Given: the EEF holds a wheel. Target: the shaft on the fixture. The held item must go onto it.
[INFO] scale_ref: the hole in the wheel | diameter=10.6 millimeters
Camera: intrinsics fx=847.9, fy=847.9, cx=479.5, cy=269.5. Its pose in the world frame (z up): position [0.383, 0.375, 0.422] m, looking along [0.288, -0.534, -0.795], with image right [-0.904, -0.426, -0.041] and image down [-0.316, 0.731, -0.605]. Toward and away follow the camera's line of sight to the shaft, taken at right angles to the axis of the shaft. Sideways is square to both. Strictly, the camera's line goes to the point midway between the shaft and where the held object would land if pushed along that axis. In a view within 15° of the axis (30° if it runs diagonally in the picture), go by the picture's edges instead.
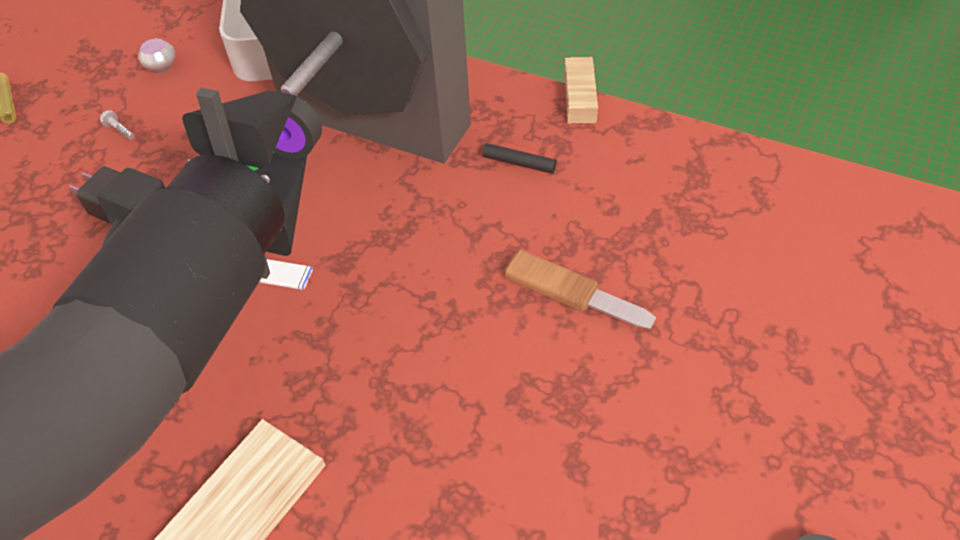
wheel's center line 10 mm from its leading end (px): [285, 129]
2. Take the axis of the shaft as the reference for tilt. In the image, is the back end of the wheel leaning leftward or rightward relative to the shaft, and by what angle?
Rightward, 3°
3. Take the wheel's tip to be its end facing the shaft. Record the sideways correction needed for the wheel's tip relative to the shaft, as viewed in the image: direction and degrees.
Right, 3°
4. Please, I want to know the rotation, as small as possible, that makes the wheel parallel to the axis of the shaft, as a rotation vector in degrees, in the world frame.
[-5, 0, -8]
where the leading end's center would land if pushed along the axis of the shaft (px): [302, 107]
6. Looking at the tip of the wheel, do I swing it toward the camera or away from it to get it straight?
Toward
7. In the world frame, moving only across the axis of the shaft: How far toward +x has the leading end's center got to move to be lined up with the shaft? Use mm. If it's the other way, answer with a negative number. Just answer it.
+9
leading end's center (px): [292, 119]
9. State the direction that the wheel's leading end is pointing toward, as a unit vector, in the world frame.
[0.14, -0.99, -0.09]
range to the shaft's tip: 51.2 cm
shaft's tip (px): [286, 93]
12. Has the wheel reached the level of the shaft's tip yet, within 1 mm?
no
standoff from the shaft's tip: 10 mm
